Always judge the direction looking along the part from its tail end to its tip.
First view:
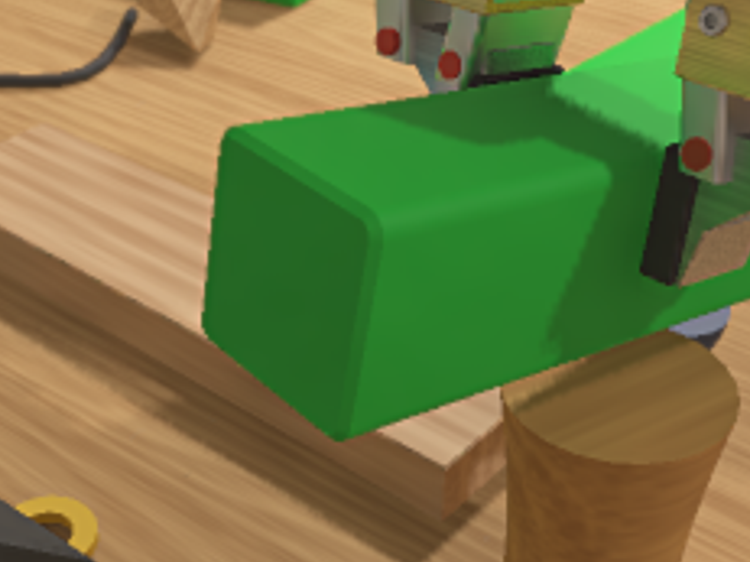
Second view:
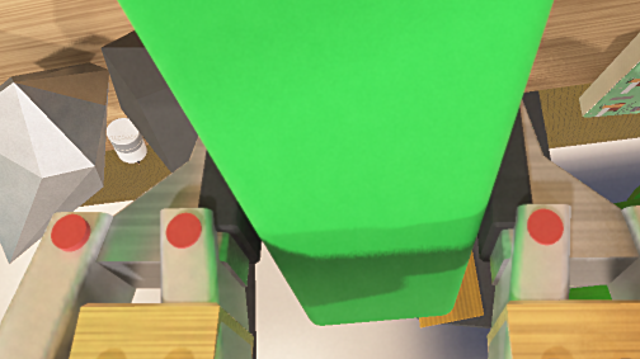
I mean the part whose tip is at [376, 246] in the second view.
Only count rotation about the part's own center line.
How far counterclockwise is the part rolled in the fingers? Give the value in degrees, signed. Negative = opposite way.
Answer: 4

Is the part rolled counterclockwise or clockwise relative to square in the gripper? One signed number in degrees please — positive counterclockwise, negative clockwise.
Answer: 4
